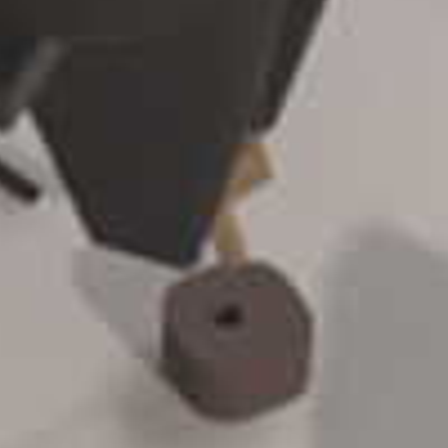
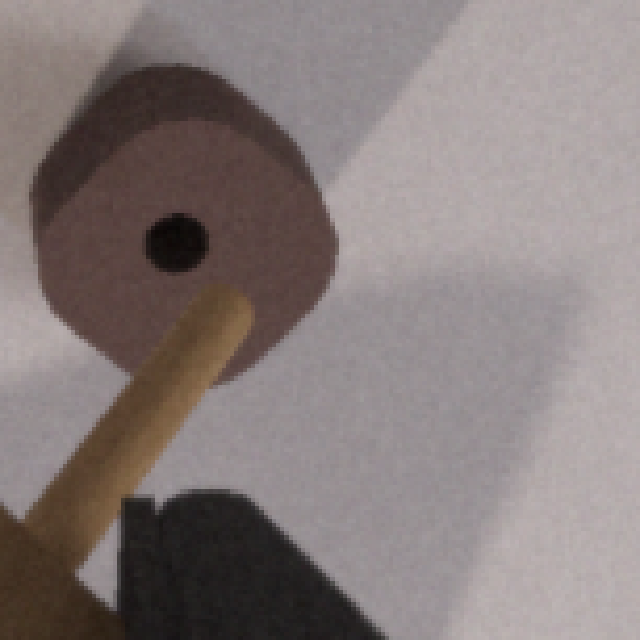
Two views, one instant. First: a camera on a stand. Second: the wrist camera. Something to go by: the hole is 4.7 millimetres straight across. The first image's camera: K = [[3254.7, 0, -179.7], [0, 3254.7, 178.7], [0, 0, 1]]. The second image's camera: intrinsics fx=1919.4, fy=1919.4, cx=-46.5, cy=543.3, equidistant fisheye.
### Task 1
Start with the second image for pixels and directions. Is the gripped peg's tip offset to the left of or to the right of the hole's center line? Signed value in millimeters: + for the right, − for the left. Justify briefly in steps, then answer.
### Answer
Leading end at (225, 309), hole at (176, 244)
Gap along the axis ≈ 10.1 mm
Pushed straight in, it lands at (206, 242)
Its miss has a component of 28.7 px to the right
Scale that way ≈ 14.18 px/mm
Offset = 28.7 / 14.18 = 2.0 mm
Answer: 2.0

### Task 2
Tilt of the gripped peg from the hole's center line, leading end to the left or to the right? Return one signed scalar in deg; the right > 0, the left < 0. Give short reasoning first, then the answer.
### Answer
Leading end at (225, 309)
30 mm back along its center line: (41, 556)
If it were straight, that would be at (299, 573)
The difference has a component of 246.5 px to the left
At about 18.78 px/mm, that's 246.5 / 18.78 = 13.1 mm
Its rear end leans asin(13.1 / 30) = 26° that way, so its leading end points to the right
Answer: 26
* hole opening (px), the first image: (226, 315)
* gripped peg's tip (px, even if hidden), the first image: (232, 254)
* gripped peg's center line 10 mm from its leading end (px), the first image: (223, 231)
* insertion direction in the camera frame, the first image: [0.07, 0.71, 0.71]
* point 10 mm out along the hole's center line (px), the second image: (193, 309)
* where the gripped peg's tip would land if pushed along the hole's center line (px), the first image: (230, 304)

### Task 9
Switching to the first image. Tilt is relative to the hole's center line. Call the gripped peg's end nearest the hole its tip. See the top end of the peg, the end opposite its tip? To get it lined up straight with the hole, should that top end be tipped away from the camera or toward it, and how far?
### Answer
Away from the camera, 26 degrees.

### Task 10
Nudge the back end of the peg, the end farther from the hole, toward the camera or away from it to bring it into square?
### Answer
Away from it
